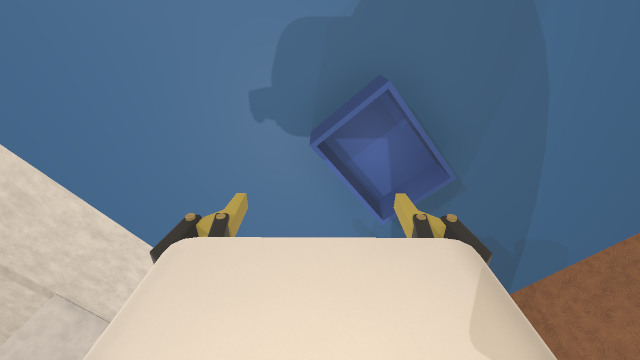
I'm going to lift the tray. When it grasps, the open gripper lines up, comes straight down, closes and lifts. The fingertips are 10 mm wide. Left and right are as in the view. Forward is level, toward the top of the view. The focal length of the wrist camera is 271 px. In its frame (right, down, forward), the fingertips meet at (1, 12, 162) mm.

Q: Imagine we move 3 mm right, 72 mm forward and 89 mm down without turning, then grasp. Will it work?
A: No

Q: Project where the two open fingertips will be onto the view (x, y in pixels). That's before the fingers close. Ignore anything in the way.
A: (267, 59) and (381, 59)
